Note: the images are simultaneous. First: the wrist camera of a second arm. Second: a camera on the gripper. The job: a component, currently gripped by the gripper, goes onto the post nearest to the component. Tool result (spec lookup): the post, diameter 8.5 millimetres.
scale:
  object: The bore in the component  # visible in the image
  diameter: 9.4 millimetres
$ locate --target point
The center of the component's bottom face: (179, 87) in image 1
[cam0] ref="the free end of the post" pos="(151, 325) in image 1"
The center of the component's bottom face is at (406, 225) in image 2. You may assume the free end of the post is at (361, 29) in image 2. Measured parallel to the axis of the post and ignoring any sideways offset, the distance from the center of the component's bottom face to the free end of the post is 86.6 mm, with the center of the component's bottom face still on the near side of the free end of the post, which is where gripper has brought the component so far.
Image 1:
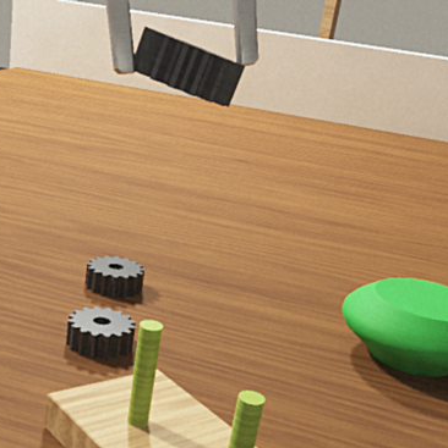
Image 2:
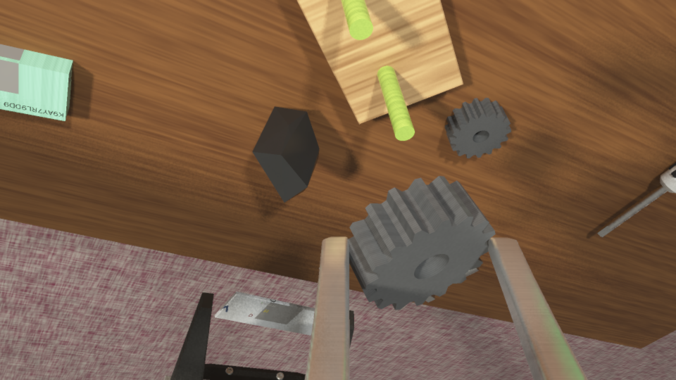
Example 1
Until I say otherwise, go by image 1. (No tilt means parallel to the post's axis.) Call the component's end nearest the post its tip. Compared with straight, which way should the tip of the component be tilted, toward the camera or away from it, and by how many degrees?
Away from the camera, 5°
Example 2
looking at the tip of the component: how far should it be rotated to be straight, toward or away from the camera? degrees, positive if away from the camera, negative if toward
+5°
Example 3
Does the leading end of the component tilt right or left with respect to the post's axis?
left
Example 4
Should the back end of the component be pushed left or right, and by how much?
Left, 13°
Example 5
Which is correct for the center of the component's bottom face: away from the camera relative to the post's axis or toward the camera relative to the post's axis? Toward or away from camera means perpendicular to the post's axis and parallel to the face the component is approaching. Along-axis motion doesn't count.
toward
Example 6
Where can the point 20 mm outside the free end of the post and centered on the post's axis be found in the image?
(158, 275)
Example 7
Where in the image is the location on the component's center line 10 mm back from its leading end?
(191, 56)
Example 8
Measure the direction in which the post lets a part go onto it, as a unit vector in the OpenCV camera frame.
[-0.12, 0.89, 0.43]
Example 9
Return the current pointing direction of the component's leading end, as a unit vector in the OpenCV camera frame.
[-0.35, 0.87, 0.35]
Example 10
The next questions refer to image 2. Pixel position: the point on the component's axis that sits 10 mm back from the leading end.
(425, 256)
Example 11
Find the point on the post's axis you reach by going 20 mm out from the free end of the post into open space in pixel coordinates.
(371, 63)
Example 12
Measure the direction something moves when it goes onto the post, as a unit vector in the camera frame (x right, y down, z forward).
[-0.13, -0.74, 0.66]
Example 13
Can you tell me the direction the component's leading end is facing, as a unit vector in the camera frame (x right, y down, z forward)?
[-0.37, -0.69, 0.62]
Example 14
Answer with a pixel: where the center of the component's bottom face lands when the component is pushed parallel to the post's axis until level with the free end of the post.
(354, 34)
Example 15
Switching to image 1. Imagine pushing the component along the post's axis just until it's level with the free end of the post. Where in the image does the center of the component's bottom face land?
(146, 327)
